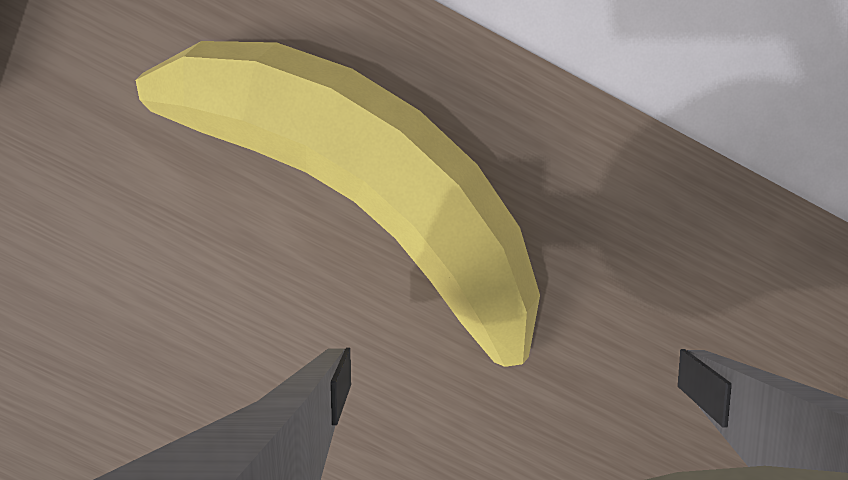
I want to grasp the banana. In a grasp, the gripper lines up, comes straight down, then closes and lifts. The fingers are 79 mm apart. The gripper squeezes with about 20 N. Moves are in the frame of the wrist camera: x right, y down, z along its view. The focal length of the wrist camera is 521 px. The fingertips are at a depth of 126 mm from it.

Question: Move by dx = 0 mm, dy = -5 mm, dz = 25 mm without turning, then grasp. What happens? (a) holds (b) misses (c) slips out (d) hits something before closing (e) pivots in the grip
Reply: c

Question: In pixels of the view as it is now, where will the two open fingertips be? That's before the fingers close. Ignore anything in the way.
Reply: [362, 328] and [635, 329]

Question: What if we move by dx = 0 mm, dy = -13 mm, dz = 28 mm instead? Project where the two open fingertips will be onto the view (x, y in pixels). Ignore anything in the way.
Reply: [364, 298] and [632, 299]

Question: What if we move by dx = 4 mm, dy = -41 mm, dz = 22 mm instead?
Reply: [375, 204] and [653, 204]
